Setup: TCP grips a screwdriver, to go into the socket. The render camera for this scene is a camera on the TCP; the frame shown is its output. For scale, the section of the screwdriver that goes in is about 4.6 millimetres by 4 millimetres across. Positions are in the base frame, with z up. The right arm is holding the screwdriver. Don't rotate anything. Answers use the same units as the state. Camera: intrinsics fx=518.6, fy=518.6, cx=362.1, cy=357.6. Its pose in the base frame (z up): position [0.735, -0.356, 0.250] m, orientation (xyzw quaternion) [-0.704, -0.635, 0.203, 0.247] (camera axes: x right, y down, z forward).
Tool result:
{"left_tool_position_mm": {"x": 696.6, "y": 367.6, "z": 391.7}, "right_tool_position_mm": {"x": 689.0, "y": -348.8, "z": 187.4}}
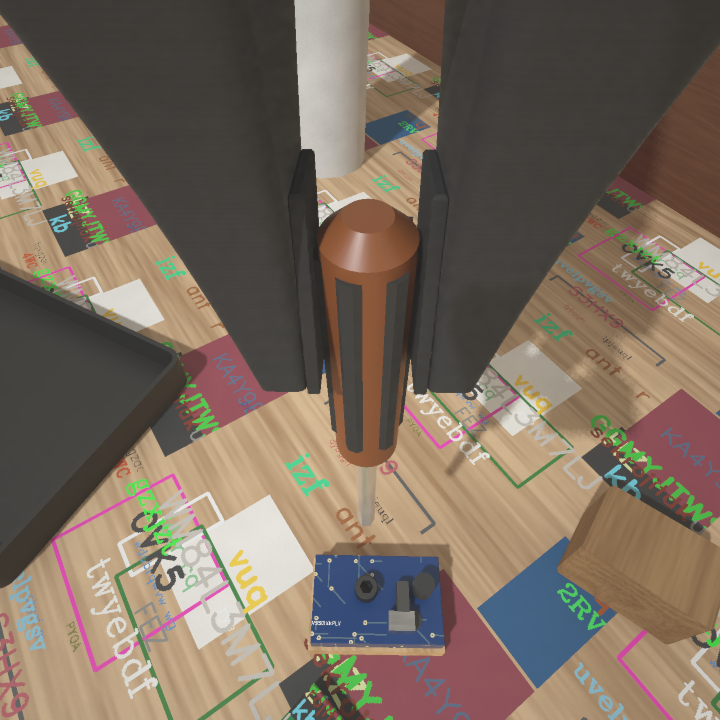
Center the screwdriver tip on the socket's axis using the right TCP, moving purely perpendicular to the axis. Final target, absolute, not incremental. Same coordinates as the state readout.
{"x": 691.2, "y": -346.8, "z": 187.4}
